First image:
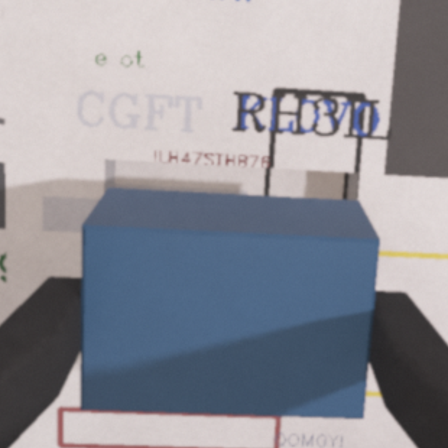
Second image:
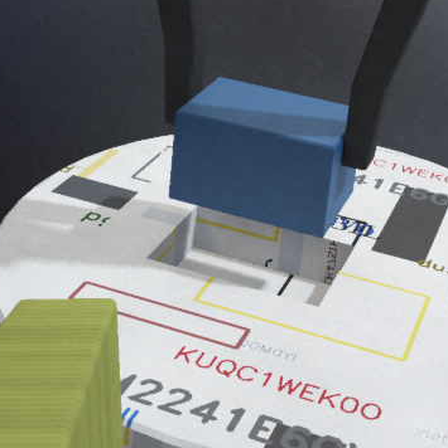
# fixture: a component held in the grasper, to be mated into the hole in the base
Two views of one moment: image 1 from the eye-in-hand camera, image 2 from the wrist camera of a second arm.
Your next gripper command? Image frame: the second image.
It's lined up and straight, so slide it straight in.
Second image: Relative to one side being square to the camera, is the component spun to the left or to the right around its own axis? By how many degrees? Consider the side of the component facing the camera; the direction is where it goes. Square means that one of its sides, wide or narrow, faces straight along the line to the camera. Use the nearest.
17° left
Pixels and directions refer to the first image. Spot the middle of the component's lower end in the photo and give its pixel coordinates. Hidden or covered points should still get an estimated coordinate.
(231, 273)
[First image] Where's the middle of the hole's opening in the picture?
(228, 252)
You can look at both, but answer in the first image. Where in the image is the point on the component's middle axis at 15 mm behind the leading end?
(229, 304)
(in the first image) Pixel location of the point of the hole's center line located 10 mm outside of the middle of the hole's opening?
(227, 268)
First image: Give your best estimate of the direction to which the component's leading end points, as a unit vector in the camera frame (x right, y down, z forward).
[-0.06, -0.23, 0.97]
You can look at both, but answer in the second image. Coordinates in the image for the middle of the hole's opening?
(253, 251)
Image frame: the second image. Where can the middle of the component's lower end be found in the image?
(263, 196)
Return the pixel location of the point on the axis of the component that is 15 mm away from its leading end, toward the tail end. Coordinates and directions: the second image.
(268, 142)
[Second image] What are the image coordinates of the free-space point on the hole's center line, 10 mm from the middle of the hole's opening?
(257, 217)
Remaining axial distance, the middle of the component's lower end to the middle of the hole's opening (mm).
15.8 mm
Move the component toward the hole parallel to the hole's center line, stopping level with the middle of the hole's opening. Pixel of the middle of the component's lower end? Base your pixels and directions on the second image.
(257, 250)
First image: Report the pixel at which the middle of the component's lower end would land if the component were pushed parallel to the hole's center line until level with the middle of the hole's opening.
(232, 246)
